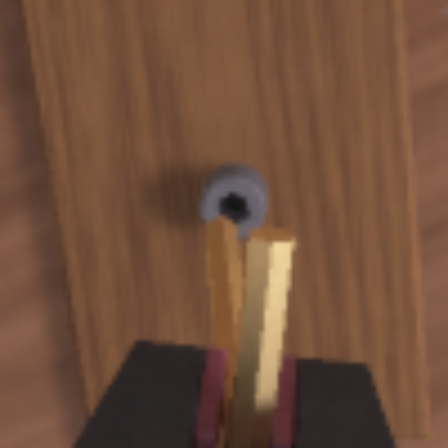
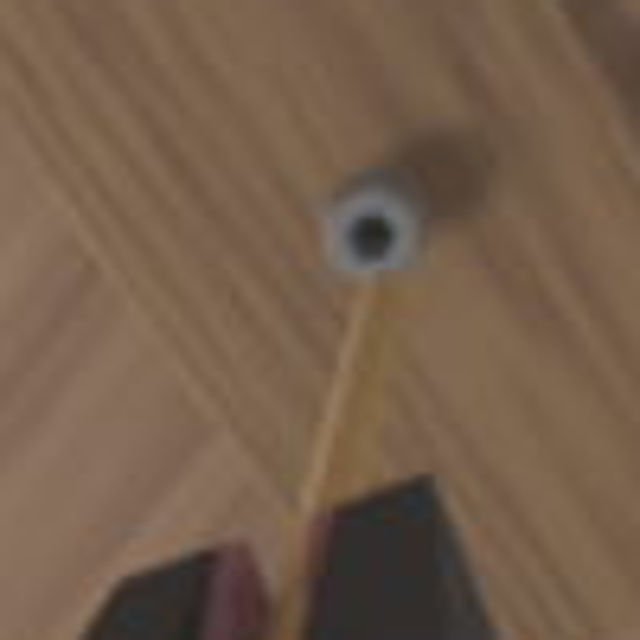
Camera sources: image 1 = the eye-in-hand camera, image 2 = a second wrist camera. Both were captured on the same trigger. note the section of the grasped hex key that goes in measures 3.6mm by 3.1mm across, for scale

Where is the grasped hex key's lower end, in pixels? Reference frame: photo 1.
[220, 230]
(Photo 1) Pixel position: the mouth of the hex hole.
[232, 209]
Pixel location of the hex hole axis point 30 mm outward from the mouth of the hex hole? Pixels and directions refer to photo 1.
[215, 314]
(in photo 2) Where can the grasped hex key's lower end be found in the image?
[386, 290]
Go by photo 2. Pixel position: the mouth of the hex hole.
[372, 237]
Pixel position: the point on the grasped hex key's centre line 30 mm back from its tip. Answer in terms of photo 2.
[339, 474]
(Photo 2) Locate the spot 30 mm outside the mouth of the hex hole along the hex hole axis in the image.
[363, 380]
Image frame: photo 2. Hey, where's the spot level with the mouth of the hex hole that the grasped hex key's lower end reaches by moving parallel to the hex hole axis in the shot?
[388, 247]
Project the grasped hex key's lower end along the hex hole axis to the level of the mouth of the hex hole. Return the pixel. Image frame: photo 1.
[226, 199]
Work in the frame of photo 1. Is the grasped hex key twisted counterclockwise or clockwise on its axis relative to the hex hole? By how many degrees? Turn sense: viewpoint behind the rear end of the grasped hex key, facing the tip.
Unclear from this view: somewhere between 23 degrees clockwise and 11 degrees counterclockwise. I'd look again from closer, or from another side.
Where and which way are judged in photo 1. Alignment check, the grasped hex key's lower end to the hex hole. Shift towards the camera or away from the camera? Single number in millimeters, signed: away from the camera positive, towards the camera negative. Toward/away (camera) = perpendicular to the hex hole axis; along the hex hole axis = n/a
1
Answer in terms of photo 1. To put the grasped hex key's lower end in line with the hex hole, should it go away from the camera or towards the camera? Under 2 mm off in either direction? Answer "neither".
neither
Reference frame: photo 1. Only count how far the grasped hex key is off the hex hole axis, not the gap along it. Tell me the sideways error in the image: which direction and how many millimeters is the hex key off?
Left, 1 mm
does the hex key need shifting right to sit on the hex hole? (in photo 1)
yes
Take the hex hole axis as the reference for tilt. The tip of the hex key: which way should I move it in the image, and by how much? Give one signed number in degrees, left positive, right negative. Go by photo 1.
-5°
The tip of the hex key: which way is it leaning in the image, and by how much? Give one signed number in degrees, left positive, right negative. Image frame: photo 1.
5°
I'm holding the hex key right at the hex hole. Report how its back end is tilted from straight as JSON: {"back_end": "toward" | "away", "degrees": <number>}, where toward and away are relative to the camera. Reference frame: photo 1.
{"back_end": "toward", "degrees": 2}
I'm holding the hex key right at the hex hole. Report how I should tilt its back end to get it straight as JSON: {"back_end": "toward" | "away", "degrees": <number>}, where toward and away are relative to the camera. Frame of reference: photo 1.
{"back_end": "away", "degrees": 2}
